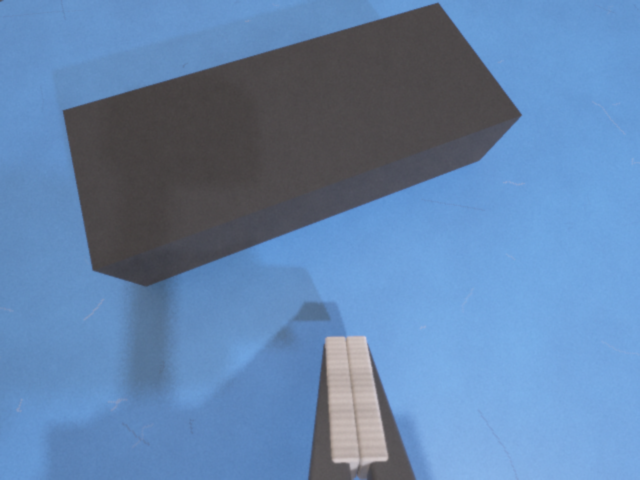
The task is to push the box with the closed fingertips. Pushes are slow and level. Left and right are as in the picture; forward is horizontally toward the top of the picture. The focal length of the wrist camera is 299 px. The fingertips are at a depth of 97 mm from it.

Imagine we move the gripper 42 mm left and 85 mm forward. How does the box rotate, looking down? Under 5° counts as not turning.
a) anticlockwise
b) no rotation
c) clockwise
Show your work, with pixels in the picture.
The push goes from (344, 347) to (236, 126).
In the picture, it goes mostly up.
The center of mass is at (298, 138).
The push's line passes left of the center of mass.
Pushing up, left of the center of mass, turns it clockwise.
Answer: c
